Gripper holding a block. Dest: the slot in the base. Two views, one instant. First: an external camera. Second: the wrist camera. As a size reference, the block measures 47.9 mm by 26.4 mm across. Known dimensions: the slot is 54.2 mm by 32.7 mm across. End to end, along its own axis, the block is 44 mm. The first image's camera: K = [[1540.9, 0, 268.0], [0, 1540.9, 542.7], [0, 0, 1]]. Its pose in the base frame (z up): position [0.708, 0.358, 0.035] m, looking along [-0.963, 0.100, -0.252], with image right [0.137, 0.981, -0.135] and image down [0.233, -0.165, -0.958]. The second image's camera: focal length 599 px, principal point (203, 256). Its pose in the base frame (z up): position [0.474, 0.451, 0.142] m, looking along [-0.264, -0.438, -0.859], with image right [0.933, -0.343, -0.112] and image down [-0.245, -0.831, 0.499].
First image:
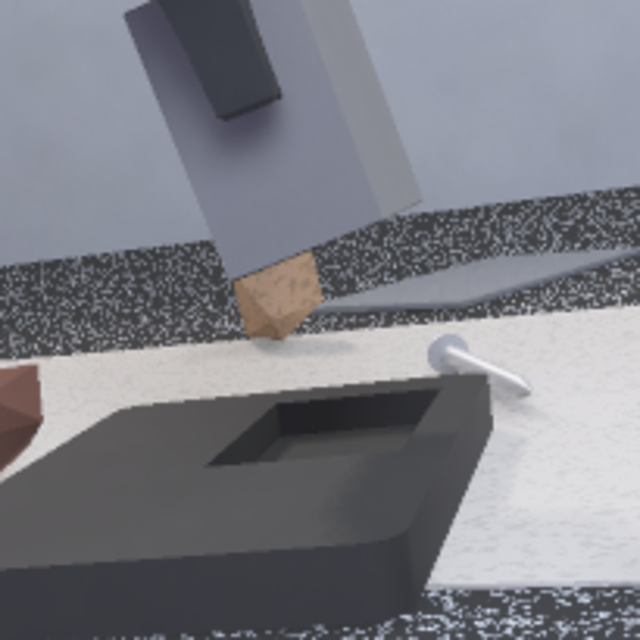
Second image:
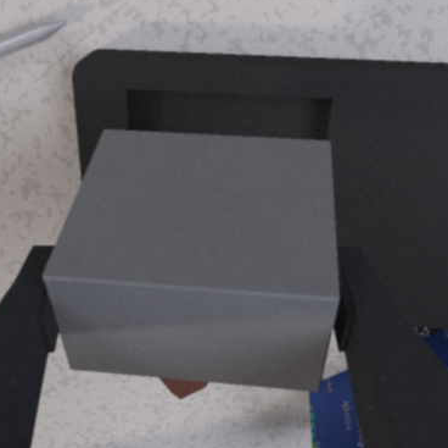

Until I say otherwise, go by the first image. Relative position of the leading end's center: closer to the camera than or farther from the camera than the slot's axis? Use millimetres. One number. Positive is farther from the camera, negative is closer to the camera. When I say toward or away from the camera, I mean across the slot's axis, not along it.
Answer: -1

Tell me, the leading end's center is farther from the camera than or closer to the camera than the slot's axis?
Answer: closer

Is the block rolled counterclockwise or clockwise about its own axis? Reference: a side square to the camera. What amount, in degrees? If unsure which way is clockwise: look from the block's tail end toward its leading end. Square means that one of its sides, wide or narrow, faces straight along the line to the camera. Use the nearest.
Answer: clockwise, 11.6 degrees

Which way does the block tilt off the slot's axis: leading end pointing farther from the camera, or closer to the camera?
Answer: closer

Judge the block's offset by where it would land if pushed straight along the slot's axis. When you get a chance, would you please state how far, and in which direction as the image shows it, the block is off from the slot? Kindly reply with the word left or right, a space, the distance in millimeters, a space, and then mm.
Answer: right 4 mm

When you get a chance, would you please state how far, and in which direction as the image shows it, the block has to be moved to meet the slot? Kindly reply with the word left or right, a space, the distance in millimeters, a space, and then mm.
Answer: left 4 mm

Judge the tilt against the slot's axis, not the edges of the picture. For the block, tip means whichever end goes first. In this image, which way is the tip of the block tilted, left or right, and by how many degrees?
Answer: Right, 14.2 degrees

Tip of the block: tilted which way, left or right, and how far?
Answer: 14.2° to the right
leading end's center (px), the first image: (334, 239)
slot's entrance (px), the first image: (331, 424)
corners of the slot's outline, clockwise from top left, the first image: (202, 467), (276, 403), (442, 387), (401, 450)
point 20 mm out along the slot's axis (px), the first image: (317, 311)
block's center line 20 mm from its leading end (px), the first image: (290, 126)
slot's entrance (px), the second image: (225, 153)
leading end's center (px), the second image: (215, 183)
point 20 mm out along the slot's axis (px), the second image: (219, 181)
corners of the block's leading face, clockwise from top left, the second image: (104, 128), (330, 139), (315, 233), (118, 220)
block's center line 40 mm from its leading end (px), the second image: (192, 321)
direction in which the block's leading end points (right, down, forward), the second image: [0.12, -0.70, 0.71]
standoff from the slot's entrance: 32 mm
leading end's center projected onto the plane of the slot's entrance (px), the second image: (226, 137)
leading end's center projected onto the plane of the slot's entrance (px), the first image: (356, 422)
